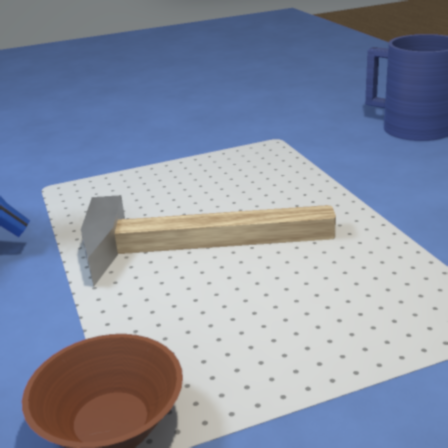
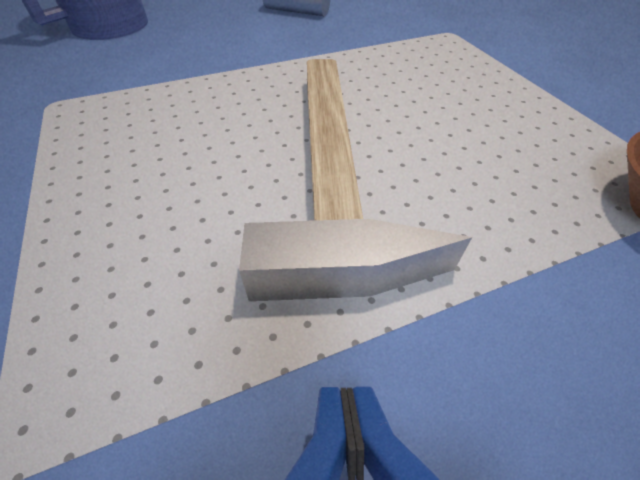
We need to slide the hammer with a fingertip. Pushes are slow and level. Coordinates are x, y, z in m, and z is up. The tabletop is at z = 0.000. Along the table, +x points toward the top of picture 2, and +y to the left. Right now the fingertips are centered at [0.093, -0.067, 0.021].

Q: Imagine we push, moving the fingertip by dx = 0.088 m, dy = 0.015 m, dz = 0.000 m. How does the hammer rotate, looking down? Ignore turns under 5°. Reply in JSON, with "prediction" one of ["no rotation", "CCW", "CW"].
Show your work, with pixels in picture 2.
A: The push goes from [346, 399] to [308, 213].
In picture 2, it goes mostly up.
The center of mass is at [333, 242]. Projected to the push's height, it's at [334, 231].
The push's line passes left of the center of mass.
Pushing up, left of the center of mass, turns it clockwise.
Answer: {"prediction": "CW"}
